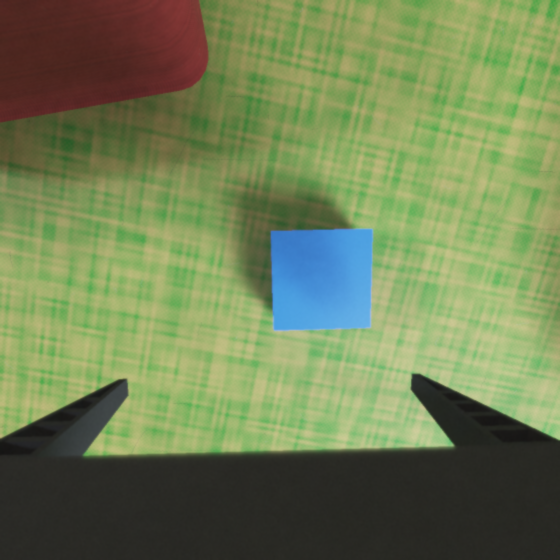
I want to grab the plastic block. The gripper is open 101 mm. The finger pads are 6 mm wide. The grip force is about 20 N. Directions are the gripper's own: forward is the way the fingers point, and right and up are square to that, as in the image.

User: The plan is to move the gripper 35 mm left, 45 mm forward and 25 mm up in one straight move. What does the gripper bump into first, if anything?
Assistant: The plastic block
